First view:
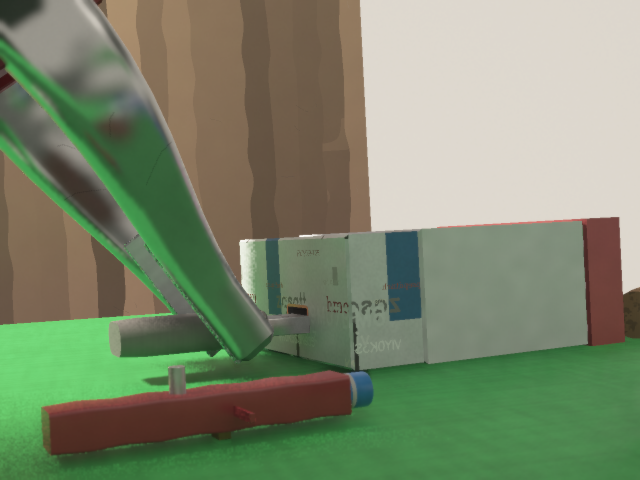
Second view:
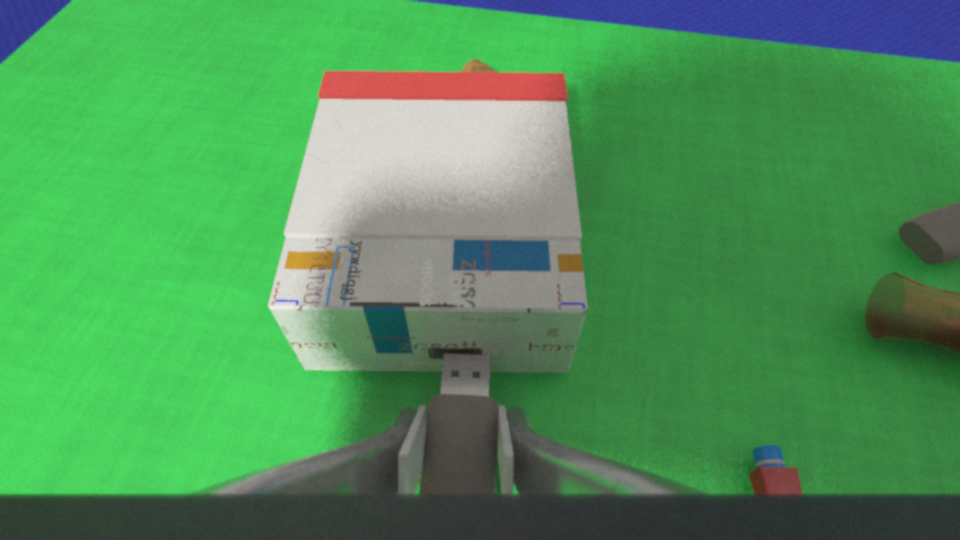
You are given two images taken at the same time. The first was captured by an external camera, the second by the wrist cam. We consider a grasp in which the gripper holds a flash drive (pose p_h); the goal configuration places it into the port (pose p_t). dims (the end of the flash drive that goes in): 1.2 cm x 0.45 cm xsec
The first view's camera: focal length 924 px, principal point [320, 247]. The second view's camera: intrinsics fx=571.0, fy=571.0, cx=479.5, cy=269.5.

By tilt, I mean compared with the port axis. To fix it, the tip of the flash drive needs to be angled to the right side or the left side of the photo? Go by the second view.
It needs to be angled to the left side.

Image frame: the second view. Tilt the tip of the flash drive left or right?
Left

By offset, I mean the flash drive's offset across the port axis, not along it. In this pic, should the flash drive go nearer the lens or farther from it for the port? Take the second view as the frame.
Nearer

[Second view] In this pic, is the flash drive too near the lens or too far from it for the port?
Too far

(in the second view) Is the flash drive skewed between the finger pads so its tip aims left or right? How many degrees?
Right, 3.1°

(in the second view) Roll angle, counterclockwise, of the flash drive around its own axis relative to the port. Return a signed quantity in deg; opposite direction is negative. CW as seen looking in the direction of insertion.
+0.3

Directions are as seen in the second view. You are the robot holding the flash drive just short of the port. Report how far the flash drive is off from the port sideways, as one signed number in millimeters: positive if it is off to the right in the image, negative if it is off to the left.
+3.1 mm

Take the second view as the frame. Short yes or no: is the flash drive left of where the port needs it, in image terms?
No
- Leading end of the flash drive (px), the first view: [301, 323]
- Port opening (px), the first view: [297, 316]
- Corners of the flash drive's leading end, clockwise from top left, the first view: [292, 313], [309, 315], [310, 333], [293, 329]
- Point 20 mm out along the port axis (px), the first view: [228, 322]
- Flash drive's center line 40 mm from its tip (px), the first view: [153, 335]
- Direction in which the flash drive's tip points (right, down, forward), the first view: [0.92, -0.05, 0.39]
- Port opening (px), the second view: [455, 353]
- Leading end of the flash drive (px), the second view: [467, 357]
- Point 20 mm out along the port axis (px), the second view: [452, 429]
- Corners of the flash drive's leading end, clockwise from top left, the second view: [443, 352], [490, 354], [490, 362], [444, 360]
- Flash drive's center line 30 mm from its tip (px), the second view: [458, 476]
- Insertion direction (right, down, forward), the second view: [0.01, -0.82, 0.58]
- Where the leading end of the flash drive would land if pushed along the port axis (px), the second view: [467, 356]
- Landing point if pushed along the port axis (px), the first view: [302, 322]

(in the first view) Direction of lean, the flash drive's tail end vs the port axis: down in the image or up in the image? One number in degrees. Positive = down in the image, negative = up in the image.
-0.4

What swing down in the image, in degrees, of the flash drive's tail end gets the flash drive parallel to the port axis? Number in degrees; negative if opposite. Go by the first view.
+0.4
